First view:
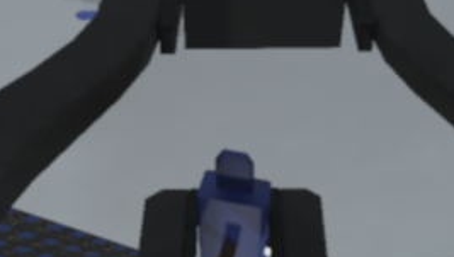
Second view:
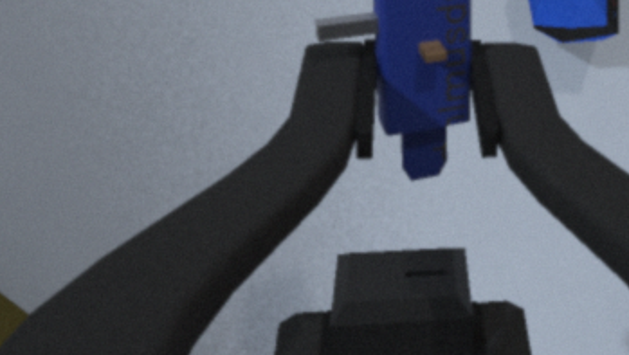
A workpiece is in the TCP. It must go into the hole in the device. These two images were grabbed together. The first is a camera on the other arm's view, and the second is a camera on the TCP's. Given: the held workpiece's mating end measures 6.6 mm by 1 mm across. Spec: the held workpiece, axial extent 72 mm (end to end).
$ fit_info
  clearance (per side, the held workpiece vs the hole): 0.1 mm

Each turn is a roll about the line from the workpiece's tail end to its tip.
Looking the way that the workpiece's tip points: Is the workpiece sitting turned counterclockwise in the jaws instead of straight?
yes
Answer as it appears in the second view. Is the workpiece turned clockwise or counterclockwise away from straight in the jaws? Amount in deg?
counterclockwise, 14°
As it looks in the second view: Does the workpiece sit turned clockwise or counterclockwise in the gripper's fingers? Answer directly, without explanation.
counterclockwise
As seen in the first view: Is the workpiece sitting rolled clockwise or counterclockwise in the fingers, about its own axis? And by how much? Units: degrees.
clockwise, 14°
